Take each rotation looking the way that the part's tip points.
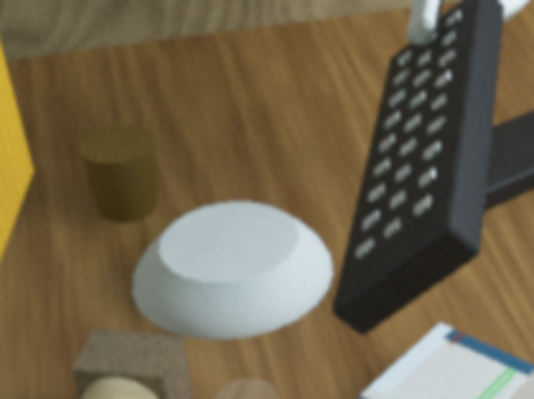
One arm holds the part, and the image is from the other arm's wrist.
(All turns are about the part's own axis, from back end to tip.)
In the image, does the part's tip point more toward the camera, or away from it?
toward

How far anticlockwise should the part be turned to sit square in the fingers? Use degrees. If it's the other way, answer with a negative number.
-5.6

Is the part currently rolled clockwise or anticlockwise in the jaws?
anticlockwise
